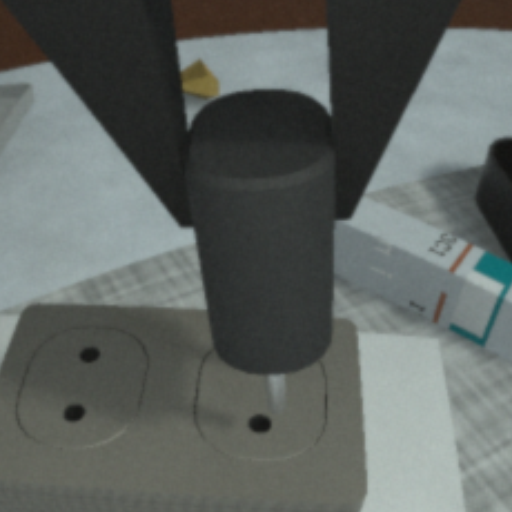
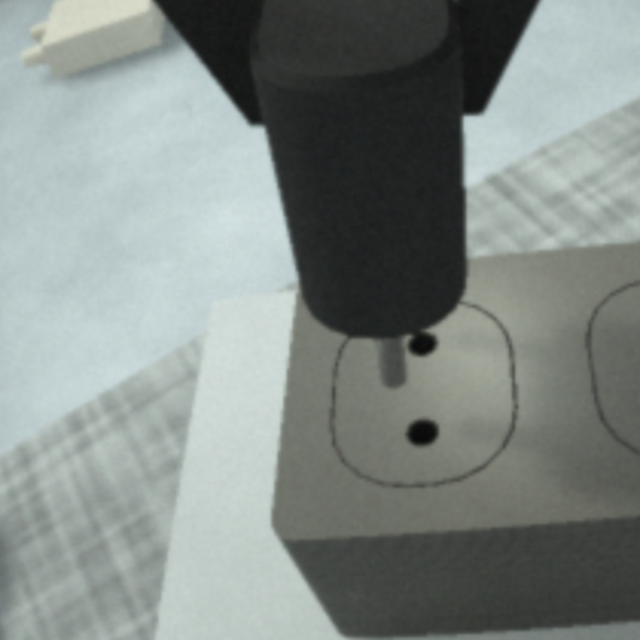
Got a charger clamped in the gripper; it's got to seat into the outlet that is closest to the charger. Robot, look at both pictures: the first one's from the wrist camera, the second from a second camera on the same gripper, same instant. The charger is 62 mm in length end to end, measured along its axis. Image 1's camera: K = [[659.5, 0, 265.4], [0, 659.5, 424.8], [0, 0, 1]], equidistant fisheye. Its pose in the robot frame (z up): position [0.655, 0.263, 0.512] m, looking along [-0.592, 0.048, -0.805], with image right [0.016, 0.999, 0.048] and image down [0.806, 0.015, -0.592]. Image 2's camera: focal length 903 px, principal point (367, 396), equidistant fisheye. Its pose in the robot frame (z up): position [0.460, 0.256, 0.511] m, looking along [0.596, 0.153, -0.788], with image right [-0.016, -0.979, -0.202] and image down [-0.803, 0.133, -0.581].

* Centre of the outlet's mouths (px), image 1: (261, 392)
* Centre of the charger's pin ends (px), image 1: (276, 375)
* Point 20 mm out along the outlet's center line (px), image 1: (265, 335)
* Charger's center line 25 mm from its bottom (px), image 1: (271, 293)
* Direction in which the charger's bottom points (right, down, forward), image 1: [0.06, 0.60, 0.80]
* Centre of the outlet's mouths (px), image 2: (422, 386)
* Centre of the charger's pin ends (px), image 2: (393, 333)
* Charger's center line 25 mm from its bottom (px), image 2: (380, 224)
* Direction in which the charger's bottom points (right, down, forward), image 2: [0.10, 0.58, 0.81]
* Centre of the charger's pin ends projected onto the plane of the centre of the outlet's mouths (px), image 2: (404, 372)
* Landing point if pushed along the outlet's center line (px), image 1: (274, 404)
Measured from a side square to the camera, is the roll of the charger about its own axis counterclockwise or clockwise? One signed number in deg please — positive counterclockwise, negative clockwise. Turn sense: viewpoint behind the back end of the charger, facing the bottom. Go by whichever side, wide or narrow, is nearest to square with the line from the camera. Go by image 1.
-3
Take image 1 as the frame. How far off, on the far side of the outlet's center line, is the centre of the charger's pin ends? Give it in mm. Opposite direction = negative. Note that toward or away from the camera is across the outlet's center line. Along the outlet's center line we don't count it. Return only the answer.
-3.4
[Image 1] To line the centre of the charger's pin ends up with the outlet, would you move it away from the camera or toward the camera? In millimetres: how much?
Away, 3.4 mm
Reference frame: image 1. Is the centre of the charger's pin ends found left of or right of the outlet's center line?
Right
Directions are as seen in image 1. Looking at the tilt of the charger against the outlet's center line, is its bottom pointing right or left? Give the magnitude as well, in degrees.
Right, 6°
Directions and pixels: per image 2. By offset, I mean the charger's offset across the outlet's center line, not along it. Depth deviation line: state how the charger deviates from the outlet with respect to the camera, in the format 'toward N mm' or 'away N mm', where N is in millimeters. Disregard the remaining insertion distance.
away 4.1 mm
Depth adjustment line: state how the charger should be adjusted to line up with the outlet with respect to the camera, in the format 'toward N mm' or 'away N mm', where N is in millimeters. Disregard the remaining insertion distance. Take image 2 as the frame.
toward 4.1 mm
